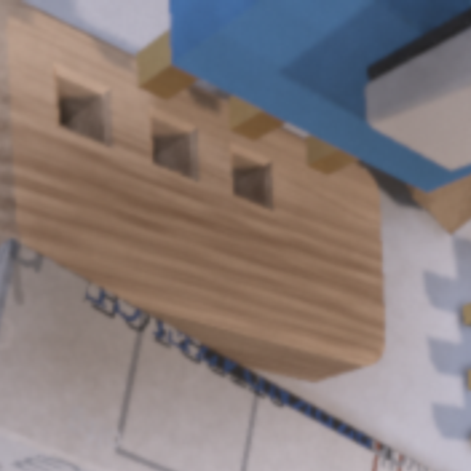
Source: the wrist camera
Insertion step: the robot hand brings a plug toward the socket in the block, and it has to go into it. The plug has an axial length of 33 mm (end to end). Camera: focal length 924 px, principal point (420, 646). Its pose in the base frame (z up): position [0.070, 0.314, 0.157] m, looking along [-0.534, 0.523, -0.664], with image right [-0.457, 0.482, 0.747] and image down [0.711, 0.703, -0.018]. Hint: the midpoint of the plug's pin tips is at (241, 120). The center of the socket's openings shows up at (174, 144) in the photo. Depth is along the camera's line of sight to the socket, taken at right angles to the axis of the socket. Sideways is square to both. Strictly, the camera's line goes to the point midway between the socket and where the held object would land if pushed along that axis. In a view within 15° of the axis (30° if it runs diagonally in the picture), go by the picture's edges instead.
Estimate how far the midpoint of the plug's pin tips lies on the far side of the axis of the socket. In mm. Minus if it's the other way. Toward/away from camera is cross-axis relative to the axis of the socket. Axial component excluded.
+0.9
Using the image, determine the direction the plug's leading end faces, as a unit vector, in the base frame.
[0.00, -0.02, -1.00]
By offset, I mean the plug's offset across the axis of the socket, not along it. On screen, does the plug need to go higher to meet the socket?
Yes
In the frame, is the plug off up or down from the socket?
down
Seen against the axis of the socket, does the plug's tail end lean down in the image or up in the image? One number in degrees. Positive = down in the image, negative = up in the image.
+1
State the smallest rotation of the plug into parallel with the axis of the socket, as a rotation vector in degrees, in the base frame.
[1, 0, 0]
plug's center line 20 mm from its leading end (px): (363, 48)
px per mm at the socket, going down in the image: 9.4
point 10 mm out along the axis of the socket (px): (223, 112)
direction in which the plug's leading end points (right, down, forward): [-0.76, 0.00, 0.65]
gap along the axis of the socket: 11.0 mm
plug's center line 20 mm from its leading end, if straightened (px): (361, 43)
